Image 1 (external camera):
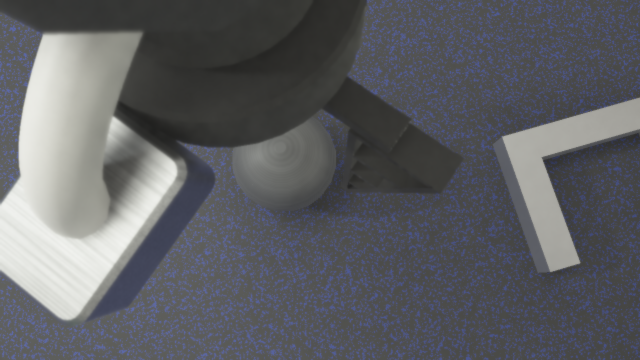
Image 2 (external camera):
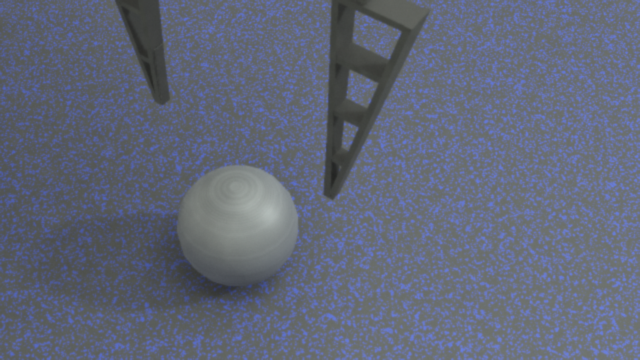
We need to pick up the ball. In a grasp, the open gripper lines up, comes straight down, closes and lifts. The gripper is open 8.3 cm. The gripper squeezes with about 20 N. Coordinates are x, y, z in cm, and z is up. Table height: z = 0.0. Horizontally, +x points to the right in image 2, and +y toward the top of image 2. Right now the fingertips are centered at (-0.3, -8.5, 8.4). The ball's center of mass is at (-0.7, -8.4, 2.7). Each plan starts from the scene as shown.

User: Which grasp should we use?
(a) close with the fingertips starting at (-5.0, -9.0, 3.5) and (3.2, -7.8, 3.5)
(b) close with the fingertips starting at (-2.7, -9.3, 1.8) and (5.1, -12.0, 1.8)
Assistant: (a)
